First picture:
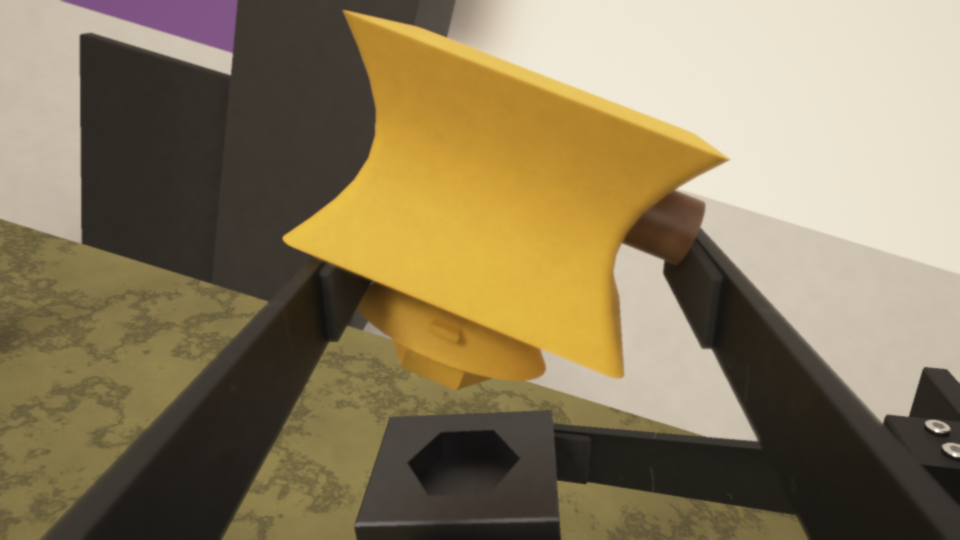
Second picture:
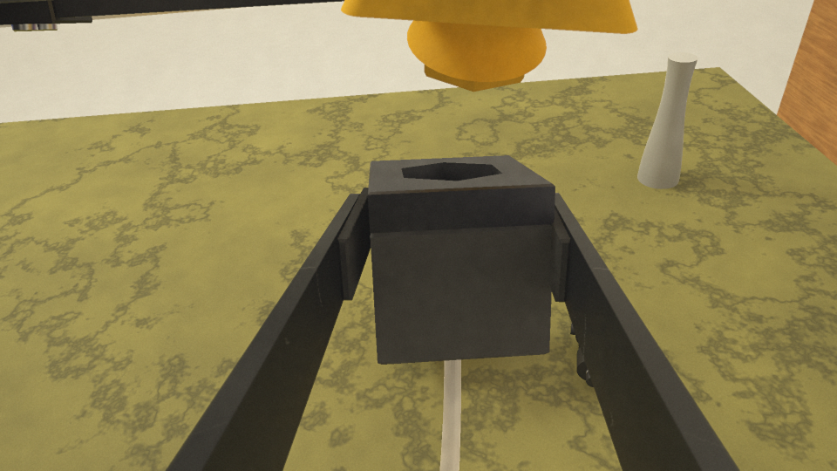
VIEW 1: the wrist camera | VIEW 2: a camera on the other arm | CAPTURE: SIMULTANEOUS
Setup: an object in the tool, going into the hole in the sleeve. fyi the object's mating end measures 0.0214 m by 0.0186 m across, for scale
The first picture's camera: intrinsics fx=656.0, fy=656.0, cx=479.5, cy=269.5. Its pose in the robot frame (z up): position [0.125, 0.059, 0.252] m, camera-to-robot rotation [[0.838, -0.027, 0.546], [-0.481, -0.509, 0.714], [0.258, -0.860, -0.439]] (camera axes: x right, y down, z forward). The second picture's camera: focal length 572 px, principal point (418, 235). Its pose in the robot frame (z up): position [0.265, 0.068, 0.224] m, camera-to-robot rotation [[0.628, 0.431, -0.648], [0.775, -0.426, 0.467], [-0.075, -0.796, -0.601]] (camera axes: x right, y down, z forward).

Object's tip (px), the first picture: (440, 358)
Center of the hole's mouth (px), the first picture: (463, 460)
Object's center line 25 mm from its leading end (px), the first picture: (485, 238)
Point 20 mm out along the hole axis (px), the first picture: (452, 369)
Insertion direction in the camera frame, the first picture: [0.09, 0.93, 0.37]
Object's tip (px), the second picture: (473, 67)
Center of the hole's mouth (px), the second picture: (449, 170)
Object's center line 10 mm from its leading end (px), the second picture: (478, 15)
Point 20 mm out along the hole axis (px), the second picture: (448, 65)
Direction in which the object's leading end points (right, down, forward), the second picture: [-0.04, 0.76, 0.65]
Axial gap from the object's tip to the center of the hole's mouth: 19.4 mm
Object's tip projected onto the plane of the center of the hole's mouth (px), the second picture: (473, 167)
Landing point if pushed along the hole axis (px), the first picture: (451, 444)

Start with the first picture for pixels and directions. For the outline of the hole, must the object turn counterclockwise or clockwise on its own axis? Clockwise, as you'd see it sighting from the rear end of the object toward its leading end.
Counterclockwise

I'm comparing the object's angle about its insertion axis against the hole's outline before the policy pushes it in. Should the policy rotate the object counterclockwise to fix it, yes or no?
Yes.

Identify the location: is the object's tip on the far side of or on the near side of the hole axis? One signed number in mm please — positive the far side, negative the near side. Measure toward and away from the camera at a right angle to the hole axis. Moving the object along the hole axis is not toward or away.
+5.6

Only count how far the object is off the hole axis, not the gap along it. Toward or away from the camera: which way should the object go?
Toward the camera

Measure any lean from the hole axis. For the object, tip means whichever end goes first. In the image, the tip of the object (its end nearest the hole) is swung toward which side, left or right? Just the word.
left

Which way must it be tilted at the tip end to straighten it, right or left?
right

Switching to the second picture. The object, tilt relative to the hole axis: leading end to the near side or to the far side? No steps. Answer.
Far side

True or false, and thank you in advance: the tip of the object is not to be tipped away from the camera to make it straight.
True
